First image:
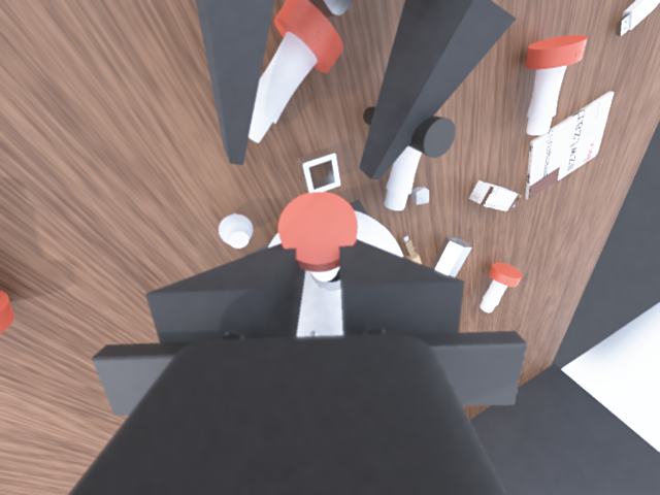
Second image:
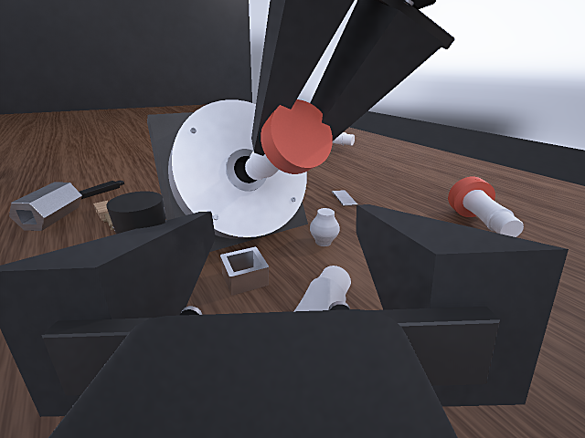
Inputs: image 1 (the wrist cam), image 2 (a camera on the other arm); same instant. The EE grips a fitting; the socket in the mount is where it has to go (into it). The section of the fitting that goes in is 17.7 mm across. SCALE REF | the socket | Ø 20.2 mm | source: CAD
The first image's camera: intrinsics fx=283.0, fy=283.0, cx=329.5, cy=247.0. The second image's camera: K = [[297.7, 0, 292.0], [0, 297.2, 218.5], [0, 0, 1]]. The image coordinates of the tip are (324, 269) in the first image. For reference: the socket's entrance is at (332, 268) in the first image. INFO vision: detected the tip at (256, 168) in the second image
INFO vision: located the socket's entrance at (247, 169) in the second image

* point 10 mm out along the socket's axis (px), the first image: (331, 263)
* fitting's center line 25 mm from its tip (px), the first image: (322, 257)
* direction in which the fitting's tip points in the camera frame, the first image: [0.03, 0.35, 0.94]
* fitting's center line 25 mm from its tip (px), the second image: (269, 158)
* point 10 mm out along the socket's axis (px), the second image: (252, 166)
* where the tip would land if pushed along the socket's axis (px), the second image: (254, 169)
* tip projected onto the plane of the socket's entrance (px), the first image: (324, 270)
